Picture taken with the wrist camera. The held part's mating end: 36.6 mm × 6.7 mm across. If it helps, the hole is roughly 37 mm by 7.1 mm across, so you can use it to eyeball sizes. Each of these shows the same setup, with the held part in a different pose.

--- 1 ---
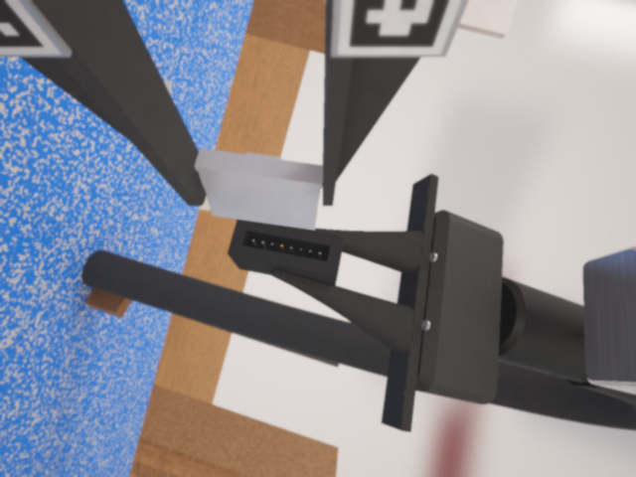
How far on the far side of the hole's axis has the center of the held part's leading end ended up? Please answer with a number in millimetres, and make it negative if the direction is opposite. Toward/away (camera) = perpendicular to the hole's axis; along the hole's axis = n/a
3.3
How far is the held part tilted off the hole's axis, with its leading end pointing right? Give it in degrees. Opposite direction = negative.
-6
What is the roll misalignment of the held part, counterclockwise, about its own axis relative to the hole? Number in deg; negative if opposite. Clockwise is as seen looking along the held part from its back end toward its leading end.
4
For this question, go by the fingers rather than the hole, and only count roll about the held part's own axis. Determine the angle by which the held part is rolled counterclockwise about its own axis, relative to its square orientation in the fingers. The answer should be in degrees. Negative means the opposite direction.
-7
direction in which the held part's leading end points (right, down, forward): [-0.06, 0.49, 0.87]

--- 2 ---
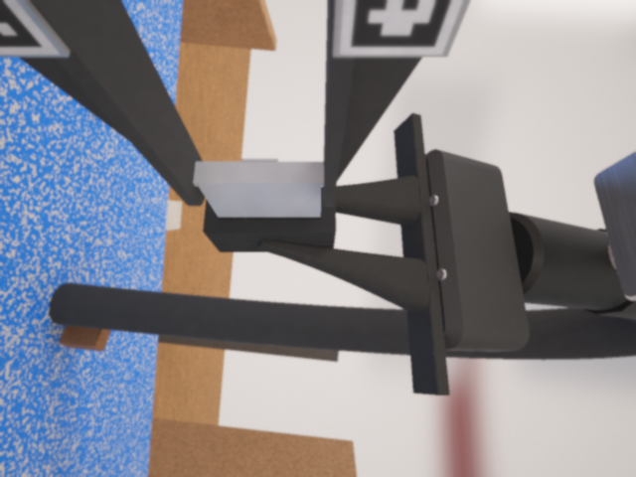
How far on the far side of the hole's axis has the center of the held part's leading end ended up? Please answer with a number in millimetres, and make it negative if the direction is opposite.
0.0
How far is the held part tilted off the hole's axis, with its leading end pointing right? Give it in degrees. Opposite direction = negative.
0
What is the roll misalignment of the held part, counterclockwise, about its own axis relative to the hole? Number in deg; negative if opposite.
0
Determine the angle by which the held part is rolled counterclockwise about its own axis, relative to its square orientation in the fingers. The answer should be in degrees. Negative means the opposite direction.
0
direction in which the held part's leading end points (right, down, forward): [0.00, 0.33, 0.95]

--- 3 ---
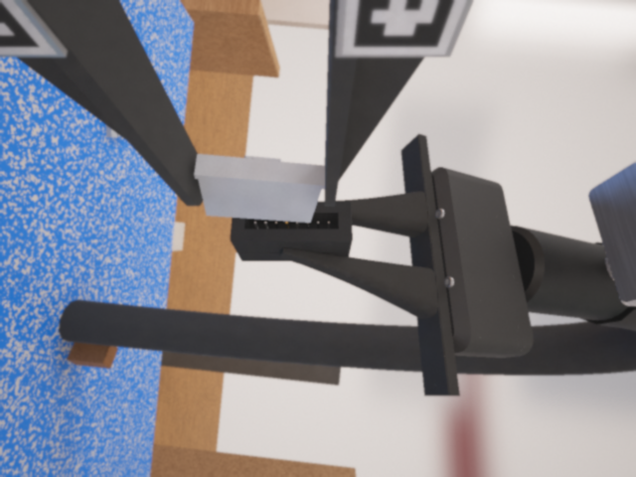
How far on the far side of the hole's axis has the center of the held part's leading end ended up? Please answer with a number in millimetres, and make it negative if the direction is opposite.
-0.2
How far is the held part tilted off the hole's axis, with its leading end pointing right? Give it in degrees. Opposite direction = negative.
-9
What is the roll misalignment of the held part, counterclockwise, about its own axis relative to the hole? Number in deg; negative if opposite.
0
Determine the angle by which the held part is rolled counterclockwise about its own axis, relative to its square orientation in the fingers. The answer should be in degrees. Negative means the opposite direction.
0
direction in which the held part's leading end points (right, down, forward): [-0.16, 0.38, 0.91]

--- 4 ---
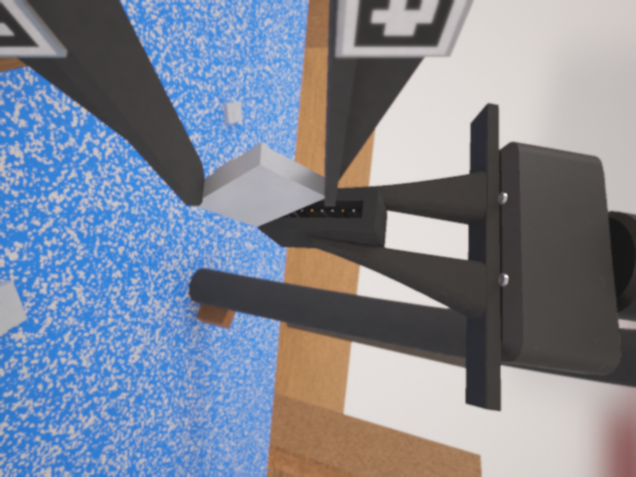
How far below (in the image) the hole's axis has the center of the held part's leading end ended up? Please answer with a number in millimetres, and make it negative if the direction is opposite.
4.6
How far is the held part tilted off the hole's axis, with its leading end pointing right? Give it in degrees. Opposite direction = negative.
27
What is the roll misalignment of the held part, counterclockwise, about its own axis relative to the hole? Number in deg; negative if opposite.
8
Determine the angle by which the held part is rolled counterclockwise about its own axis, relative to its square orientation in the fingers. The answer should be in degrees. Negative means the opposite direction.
-1
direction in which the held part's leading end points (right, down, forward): [0.70, 0.25, 0.67]

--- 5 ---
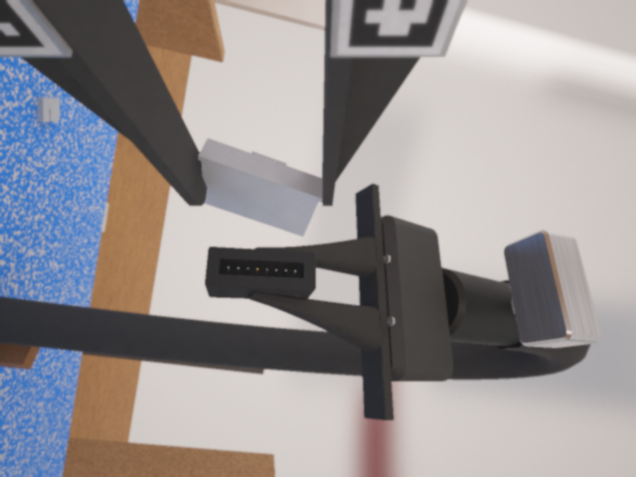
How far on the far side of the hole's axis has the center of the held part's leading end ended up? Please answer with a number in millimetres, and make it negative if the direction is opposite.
9.4
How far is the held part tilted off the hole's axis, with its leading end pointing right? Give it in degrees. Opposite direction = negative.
-2
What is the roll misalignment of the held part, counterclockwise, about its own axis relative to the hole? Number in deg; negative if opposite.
-16
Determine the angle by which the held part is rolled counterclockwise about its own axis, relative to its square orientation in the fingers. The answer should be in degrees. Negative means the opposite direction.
-14
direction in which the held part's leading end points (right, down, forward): [-0.22, 0.43, 0.87]

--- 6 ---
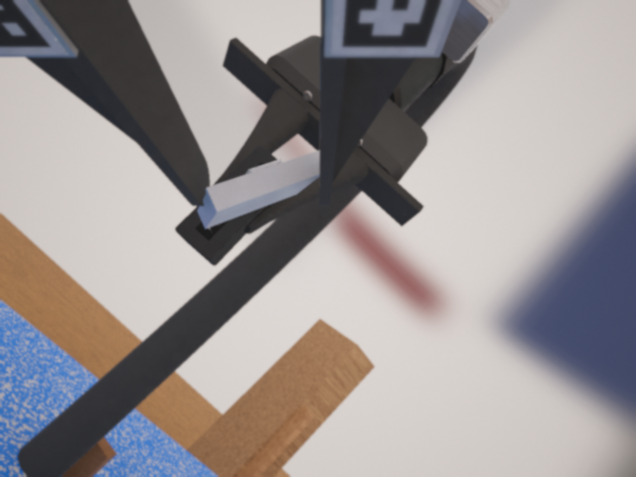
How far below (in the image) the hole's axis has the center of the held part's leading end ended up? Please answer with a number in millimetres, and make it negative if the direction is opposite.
3.8
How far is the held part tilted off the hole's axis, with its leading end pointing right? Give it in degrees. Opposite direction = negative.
-14
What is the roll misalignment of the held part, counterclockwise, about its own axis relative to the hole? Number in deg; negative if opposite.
-23
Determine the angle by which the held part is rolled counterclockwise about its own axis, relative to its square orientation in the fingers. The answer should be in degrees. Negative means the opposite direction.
27
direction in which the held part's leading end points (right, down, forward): [-0.40, 0.17, 0.90]
